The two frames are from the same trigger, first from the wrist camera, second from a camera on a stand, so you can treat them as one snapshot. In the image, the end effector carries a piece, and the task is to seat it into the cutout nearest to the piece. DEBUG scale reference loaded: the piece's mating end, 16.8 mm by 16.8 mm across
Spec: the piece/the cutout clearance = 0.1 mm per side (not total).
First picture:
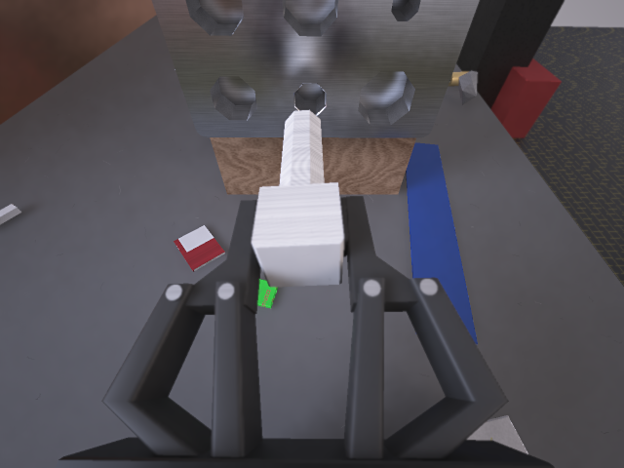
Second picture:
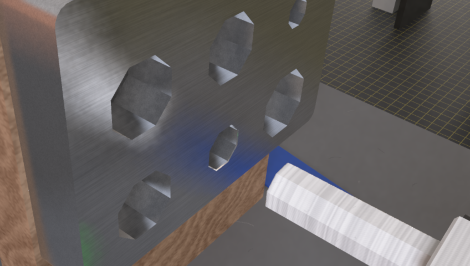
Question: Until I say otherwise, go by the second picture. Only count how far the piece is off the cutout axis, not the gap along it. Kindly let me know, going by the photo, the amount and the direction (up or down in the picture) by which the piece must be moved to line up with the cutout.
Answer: Up, 2.5 mm

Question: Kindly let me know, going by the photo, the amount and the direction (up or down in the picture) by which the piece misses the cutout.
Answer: Down, 2.5 mm

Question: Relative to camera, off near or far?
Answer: Near

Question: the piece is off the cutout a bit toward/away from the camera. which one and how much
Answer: toward, 2.3 mm
